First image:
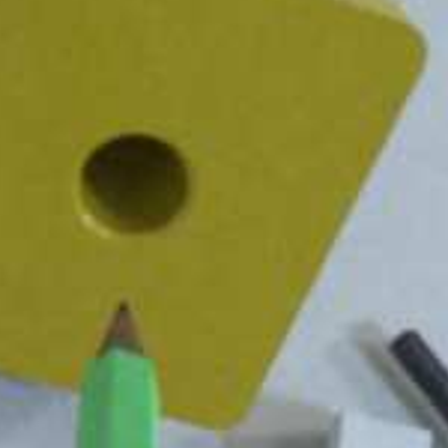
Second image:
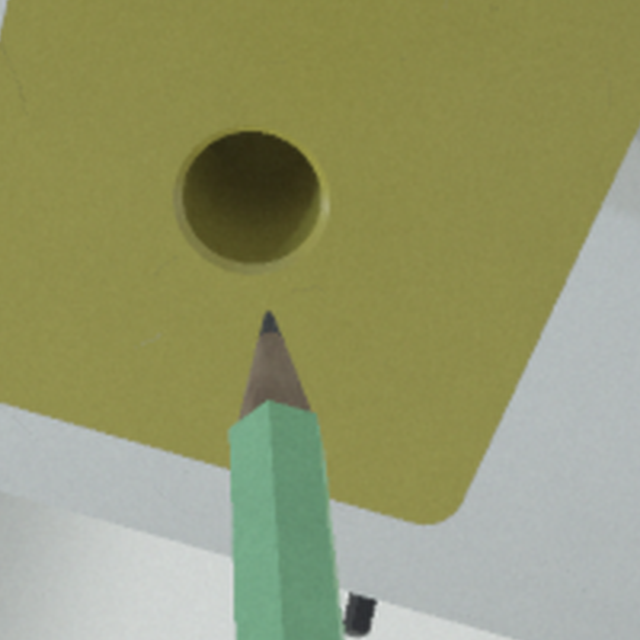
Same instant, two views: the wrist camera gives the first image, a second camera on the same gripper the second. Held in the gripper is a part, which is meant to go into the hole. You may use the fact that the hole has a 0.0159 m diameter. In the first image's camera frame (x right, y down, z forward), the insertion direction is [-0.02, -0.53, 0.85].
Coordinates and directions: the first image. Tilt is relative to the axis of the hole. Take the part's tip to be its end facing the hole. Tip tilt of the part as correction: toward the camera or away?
As correction, the tip should be tilted 6.6° toward the camera.
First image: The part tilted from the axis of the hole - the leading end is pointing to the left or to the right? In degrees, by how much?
right, 2.5 deg
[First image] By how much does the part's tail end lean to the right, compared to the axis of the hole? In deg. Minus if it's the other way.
-2.5
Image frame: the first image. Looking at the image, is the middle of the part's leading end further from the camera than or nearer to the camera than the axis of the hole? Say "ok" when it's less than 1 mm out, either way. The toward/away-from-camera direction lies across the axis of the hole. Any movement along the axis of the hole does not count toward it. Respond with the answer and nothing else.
ok
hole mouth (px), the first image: [133, 188]
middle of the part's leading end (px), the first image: [123, 304]
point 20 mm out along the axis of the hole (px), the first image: [140, 255]
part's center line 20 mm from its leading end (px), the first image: [120, 381]
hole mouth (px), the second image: [251, 202]
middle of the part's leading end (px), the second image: [268, 314]
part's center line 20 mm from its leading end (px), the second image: [277, 438]
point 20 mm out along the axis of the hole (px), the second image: [246, 273]
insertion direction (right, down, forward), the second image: [-0.02, -0.53, 0.85]
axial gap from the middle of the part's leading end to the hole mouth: 31 mm
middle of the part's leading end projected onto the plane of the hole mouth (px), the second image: [274, 196]
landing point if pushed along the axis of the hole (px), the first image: [115, 192]
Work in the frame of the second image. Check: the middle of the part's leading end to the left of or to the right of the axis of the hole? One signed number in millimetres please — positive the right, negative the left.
2
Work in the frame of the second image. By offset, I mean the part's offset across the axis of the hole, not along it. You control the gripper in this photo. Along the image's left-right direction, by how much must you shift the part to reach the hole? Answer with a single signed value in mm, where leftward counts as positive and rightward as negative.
+2 mm
